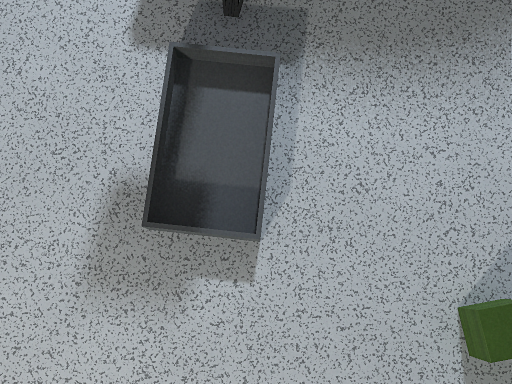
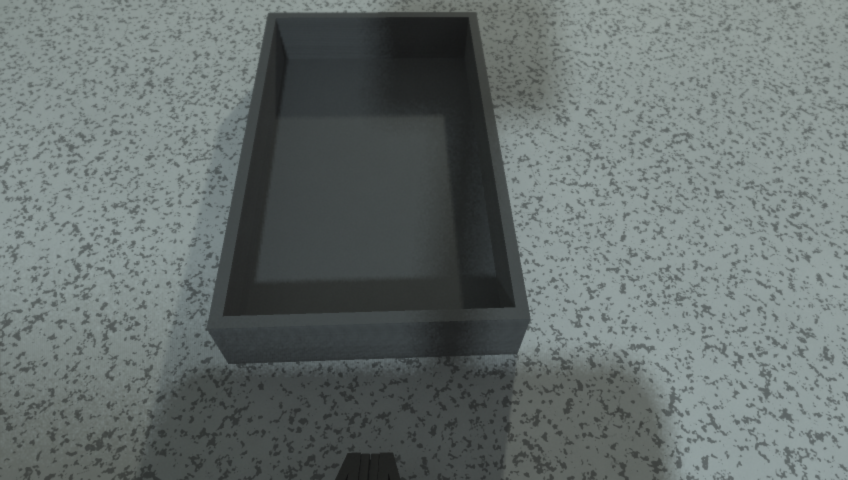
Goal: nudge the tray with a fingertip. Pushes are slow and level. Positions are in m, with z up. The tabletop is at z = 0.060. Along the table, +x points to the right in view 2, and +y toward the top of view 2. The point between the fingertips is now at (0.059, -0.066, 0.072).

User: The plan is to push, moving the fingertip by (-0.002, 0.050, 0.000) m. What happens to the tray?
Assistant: It slides along with almost no turn.
